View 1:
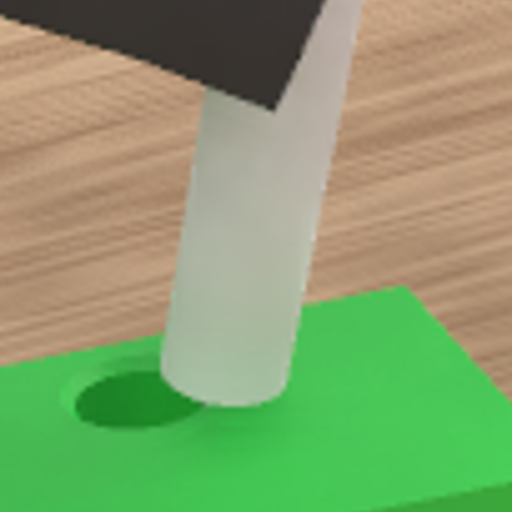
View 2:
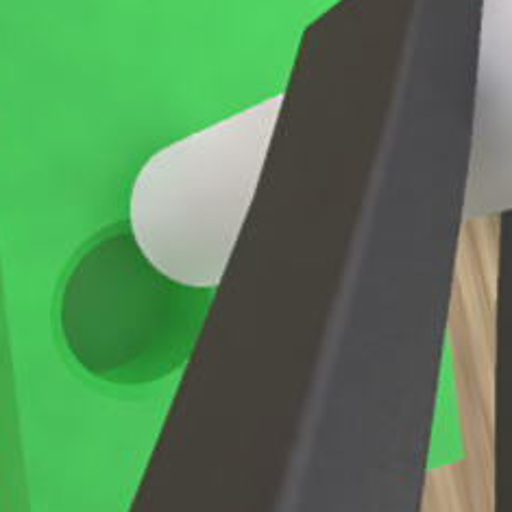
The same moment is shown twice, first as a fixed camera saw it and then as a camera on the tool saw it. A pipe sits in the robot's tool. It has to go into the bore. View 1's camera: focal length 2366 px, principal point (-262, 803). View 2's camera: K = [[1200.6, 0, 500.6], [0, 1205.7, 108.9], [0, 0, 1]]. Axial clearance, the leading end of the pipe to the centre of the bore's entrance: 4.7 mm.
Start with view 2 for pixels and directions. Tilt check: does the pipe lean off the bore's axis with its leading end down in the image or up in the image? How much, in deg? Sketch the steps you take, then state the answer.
Leading end at (200, 212)
50 mm back along its center line: (410, 137)
If it were straight, that would be at (387, 214)
The difference has a component of 79.8 px up in the image
At about 9.23 px/mm, that's 79.8 / 9.23 = 8.6 mm
Its rear end leans asin(8.6 / 50) = 10° that way, so its leading end points down in the image
Answer: Down, 10°

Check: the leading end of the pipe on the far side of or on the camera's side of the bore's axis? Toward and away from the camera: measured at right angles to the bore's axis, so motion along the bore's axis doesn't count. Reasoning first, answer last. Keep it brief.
View 2: leading end at (200, 212), bore at (143, 308)
View 1: leading end at (223, 372), bore at (137, 391)
Let g be the gap along the axis, d the offset away from view 2's camera, and s the offset downward in view 2
s ≈ -13.8 mm
In view 2 it looks 4.5 mm out along the axis: 0.36 g + 0.93 d + 0.1 s = 4.5
In view 1 it looks 1.9 mm out along the axis: 0.88 g - 0.48 d = 1.9
Solving: g = 4.6 mm, d = 4.5 mm
Answer: Far side

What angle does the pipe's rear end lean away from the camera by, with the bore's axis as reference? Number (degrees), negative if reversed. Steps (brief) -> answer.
Leading end at (200, 212)
50 mm back along its center line: (410, 137)
If it were straight, that would be at (387, 214)
The difference has a component of 19.0 px away from the camera
At about 7.87 px/mm, that's 19.0 / 7.87 = 2.4 mm
Its rear end leans asin(2.4 / 50) = 3° that way, so its leading end points towards the camera
Answer: 3

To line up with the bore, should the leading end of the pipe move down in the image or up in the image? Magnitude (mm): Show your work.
Leading end at (200, 212), bore at (143, 308)
Gap along the axis ≈ 4.7 mm
Pushed straight in, it lands at (187, 212)
Its miss has a component of 99.3 px up in the image
Scale that way ≈ 7.18 px/mm
Offset = 99.3 / 7.18 = 13.8 mm
Answer: Down, 13.8 mm
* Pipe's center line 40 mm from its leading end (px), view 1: (264, 143)
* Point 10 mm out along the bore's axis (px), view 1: (135, 337)
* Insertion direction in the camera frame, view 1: [0.14, 0.79, 0.60]
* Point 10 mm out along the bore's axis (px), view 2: (170, 313)
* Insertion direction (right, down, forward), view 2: [-0.60, 0.07, 0.80]
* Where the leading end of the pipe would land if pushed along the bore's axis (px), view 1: (223, 398)

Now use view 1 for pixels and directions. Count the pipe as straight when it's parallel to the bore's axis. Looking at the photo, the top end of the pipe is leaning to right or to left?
right

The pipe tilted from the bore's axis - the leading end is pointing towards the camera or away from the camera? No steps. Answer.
Away
